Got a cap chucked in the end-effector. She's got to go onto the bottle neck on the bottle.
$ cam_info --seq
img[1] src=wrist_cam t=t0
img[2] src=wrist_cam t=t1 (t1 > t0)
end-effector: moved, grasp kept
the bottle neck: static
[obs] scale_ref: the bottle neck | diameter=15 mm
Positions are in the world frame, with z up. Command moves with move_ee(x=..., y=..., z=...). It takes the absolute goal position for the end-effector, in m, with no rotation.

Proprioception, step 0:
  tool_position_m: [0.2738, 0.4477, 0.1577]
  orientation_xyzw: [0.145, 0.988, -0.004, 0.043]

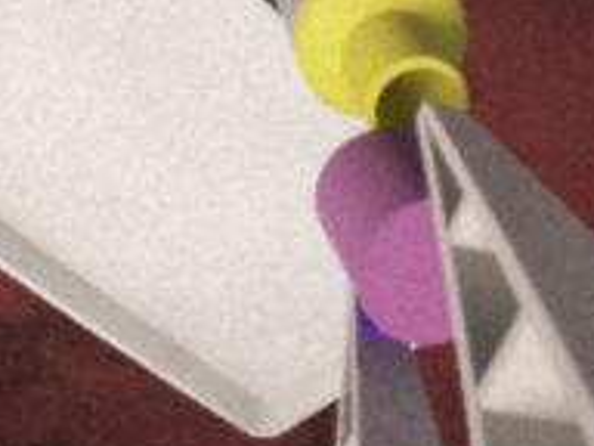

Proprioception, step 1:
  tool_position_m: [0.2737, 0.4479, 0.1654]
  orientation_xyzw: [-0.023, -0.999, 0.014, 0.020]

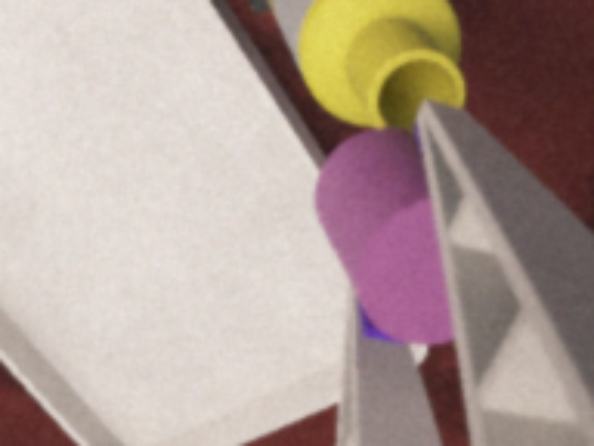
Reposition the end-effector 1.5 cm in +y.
move_ee(x=0.2737, y=0.4629, z=0.1654)

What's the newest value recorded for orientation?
[-0.023, -0.999, 0.014, 0.020]
